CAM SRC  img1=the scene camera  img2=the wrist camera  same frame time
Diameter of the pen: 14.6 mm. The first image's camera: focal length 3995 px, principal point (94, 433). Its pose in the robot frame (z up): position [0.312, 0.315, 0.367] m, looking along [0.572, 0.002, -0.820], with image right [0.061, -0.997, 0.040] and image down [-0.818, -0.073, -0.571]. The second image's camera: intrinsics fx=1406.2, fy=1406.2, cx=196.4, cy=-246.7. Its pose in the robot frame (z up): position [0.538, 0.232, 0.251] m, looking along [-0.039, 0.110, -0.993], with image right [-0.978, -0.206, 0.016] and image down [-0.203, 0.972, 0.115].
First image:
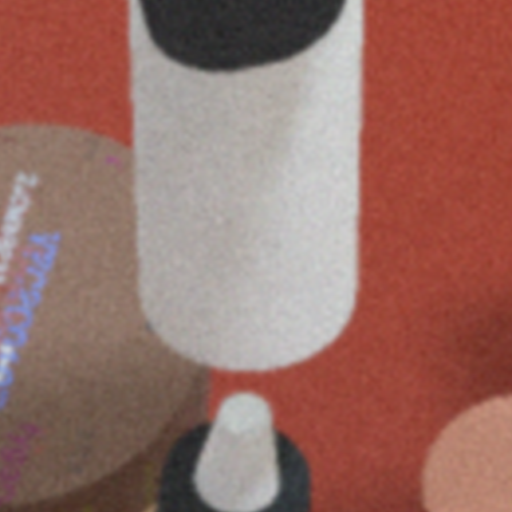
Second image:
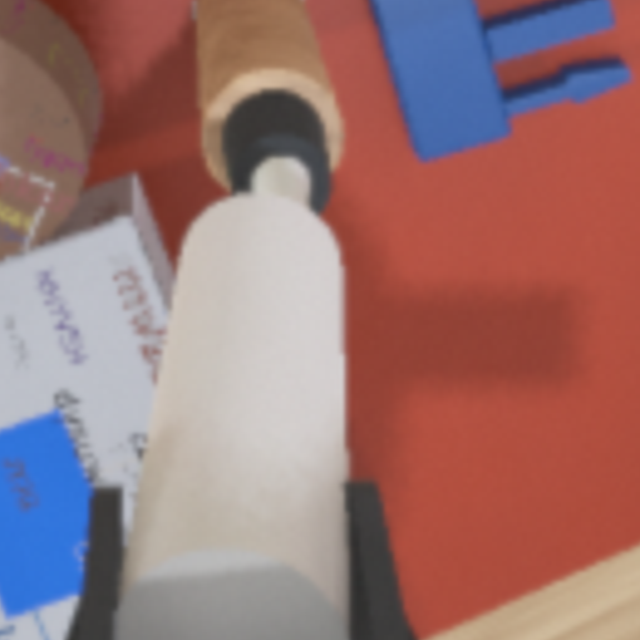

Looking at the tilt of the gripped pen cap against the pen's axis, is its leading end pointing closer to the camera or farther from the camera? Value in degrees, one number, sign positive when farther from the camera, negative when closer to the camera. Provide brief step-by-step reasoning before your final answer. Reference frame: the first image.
Leading end at (247, 292)
20 mm back along its center line: (246, 123)
If it were straight, that would be at (265, 140)
The difference has a component of 16.3 px farther from the camera
At about 9.74 px/mm, that's 16.3 / 9.74 = 1.7 mm
Its back end leans asin(1.7 / 20) = 5° that way, so its leading end points closer to the camera
Answer: -5
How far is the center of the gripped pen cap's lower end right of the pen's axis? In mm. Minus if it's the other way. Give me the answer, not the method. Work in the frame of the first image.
-1.0
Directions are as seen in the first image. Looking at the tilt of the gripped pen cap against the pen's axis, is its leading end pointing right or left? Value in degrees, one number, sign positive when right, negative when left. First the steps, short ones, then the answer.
Leading end at (247, 292)
20 mm back along its center line: (246, 123)
If it were straight, that would be at (265, 140)
The difference has a component of 21.4 px left
At about 12.58 px/mm, that's 21.4 / 12.58 = 1.7 mm
Its back end leans asin(1.7 / 20) = 5° that way, so its leading end points right
Answer: 5
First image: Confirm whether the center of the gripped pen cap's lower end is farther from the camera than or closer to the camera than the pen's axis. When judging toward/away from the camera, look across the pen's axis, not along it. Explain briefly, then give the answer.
The first image: leading end at (247, 292), pen at (245, 414)
The second image: leading end at (260, 266), pen at (287, 218)
Let g be the gap along the axis, d the offset away from the first image's camera, and s the offset to the right in the first image
s ≈ -1.0 mm
In the first image it looks 10.2 mm out along the axis: 0.58 g + 0.82 d = 10.2
In the second image it looks 4.5 mm out along the axis: 0.43 g - 0.39 d - 0.82 s = 4.5
Solving: g = 12.1 mm, d = 3.9 mm
Answer: Farther
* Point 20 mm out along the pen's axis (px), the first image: (262, 273)
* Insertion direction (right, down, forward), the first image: [-0.04, 0.57, 0.82]
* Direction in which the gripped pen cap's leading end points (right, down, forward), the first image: [0.03, 0.65, 0.76]
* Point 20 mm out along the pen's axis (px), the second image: (302, 301)
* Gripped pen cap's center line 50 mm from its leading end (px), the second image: (233, 610)
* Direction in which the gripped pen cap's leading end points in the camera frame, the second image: [0.09, -0.17, 0.98]
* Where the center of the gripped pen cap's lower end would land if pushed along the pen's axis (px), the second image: (254, 218)
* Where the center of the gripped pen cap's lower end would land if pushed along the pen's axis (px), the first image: (237, 376)
